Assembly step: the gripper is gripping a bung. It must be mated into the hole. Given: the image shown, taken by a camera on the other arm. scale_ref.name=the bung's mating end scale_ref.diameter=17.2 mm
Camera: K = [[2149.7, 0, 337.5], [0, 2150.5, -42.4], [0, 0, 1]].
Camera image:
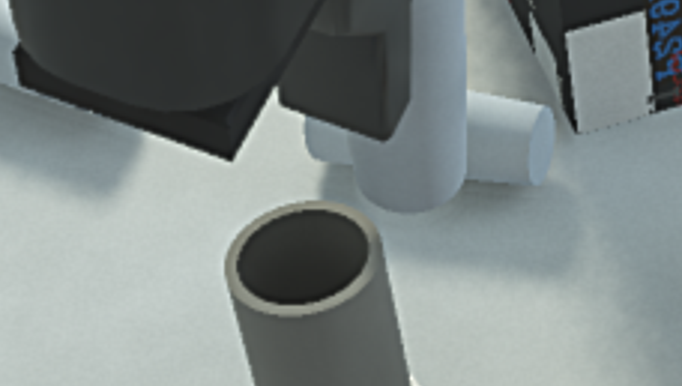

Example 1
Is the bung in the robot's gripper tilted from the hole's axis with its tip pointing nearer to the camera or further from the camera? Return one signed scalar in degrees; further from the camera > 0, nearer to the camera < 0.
11

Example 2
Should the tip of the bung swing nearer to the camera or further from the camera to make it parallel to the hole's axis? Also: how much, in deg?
nearer, 11 deg

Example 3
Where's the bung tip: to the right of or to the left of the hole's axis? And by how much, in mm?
right, 16 mm

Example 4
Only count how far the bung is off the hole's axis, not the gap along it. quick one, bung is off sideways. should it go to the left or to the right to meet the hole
to the left

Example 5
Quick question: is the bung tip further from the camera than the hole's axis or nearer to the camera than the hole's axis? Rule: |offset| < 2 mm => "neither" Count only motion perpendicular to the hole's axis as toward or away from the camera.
further

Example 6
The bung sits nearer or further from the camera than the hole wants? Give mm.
Further, 8 mm.
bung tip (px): (410, 168)
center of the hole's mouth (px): (302, 256)
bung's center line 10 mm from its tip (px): (405, 121)
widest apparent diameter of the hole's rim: 135 px
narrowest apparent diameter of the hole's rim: 93 px
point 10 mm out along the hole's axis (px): (289, 200)
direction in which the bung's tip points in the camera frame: [0.09, 0.68, 0.73]
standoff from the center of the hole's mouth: 4 mm
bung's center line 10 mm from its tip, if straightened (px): (399, 111)
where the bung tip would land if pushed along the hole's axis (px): (415, 192)
